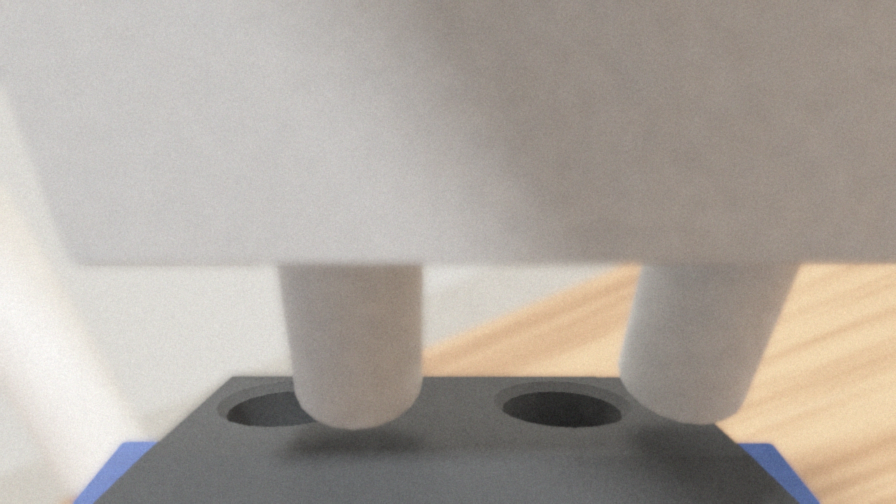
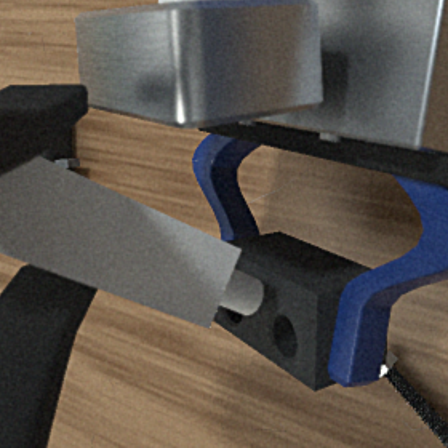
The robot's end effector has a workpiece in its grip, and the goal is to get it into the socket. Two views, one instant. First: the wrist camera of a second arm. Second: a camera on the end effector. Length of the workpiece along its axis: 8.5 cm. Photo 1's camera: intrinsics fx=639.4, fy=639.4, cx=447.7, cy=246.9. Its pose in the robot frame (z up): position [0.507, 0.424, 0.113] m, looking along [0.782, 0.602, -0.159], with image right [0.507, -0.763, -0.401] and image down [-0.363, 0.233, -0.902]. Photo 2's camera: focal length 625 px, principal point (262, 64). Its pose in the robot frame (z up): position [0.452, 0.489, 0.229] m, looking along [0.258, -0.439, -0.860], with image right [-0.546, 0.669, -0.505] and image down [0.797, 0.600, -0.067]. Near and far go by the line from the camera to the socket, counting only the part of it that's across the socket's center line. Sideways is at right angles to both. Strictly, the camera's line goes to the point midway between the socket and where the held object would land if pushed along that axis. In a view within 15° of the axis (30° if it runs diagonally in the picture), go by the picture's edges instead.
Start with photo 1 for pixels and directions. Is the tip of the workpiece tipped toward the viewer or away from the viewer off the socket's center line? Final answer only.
away
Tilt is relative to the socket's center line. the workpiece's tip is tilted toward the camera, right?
no
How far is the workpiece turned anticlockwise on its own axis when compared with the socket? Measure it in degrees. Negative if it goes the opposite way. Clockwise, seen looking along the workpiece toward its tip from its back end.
3
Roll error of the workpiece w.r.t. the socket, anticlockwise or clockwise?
anticlockwise
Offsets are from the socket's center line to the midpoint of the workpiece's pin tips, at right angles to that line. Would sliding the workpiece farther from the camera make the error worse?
No
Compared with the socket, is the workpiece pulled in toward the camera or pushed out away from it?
Pulled in
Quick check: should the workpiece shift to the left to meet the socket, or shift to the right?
It should shift to the left.
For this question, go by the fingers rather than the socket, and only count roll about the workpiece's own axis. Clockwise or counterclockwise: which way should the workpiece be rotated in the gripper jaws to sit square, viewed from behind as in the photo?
Clockwise
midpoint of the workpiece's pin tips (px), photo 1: (520, 383)
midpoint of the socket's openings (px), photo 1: (424, 401)
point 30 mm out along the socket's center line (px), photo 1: (424, 11)
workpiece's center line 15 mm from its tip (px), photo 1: (546, 189)
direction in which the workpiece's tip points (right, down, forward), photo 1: [-0.03, 0.83, 0.56]
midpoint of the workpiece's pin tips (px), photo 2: (228, 285)
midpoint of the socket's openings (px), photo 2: (255, 320)
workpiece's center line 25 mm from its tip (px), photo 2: (146, 251)
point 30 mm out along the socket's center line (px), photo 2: (141, 352)
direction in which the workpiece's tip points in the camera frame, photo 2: [0.72, 0.49, 0.50]
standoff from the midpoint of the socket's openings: 4 mm
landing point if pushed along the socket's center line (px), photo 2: (240, 282)
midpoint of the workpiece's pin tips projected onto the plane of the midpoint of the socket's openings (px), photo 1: (520, 437)
